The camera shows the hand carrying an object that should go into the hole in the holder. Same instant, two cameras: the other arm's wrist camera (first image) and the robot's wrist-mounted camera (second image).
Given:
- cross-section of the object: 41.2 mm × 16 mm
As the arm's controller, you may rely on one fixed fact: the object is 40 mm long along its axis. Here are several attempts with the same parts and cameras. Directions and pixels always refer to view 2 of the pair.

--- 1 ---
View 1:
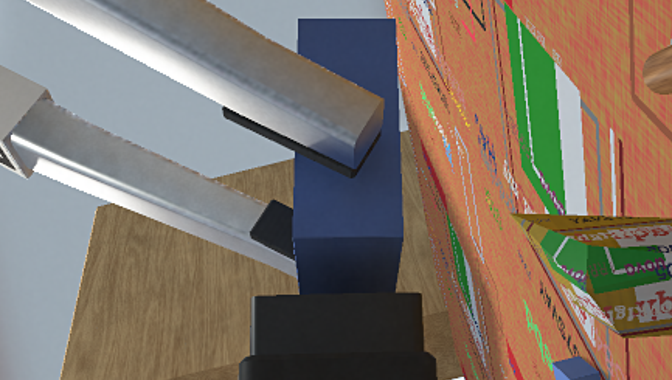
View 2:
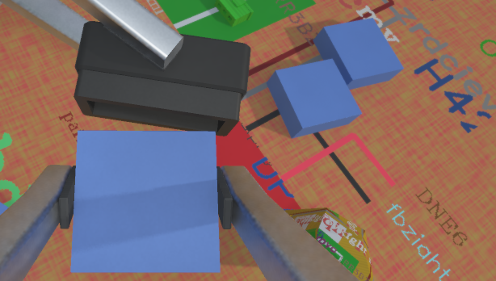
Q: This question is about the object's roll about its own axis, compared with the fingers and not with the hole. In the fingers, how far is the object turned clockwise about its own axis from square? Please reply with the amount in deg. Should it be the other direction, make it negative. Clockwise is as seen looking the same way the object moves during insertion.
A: 0

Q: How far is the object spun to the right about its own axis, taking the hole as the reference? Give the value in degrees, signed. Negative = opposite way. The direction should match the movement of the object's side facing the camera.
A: 0

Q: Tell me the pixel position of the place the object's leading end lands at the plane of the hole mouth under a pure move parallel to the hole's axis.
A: [149, 118]

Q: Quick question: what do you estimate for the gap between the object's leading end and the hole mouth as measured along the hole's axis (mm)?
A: 6 mm

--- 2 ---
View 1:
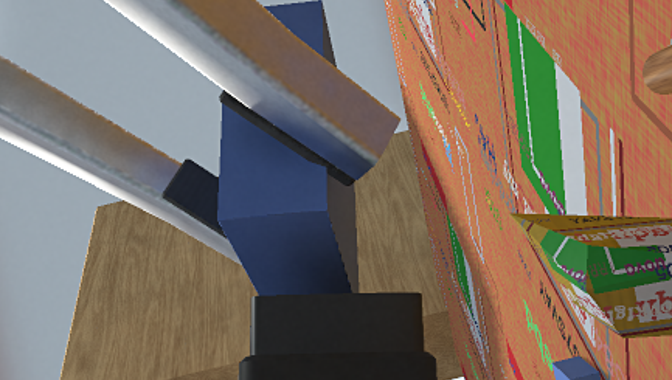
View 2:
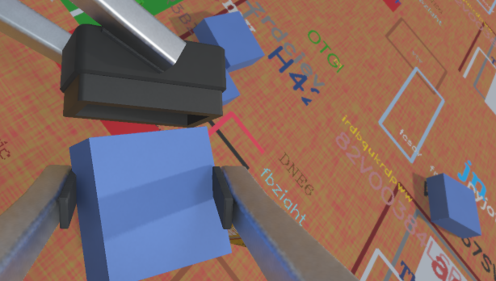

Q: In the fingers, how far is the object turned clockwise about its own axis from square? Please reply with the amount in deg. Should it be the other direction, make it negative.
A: 29

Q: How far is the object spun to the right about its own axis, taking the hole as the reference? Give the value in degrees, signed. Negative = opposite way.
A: 7

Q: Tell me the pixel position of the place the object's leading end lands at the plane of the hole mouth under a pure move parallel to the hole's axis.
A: [140, 110]

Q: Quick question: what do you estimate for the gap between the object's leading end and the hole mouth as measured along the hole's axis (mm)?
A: 8 mm

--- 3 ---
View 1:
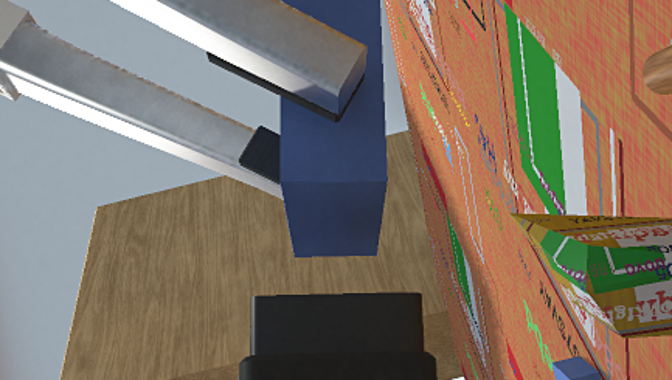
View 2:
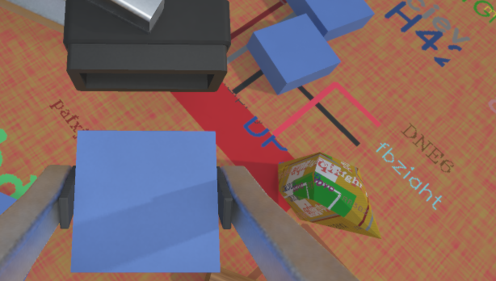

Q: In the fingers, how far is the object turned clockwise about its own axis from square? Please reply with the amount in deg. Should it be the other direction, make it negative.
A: 0

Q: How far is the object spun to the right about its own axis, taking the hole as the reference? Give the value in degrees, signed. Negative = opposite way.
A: 0

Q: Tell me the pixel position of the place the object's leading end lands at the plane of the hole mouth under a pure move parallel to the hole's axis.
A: [147, 81]

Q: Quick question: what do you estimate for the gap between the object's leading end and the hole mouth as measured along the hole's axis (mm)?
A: 18 mm

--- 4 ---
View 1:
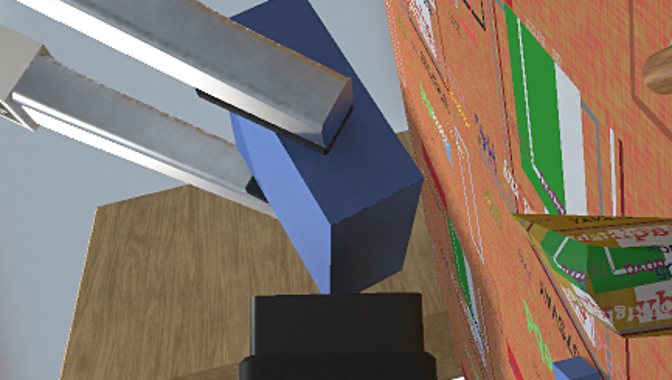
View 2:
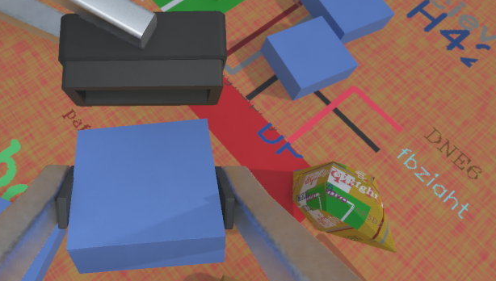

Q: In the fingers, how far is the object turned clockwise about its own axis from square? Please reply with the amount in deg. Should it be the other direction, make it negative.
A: -6

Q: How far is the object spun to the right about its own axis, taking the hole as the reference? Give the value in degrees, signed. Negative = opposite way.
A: -2

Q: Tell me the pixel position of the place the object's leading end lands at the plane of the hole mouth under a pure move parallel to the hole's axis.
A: [145, 101]

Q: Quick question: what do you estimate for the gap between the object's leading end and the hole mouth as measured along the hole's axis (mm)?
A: 13 mm
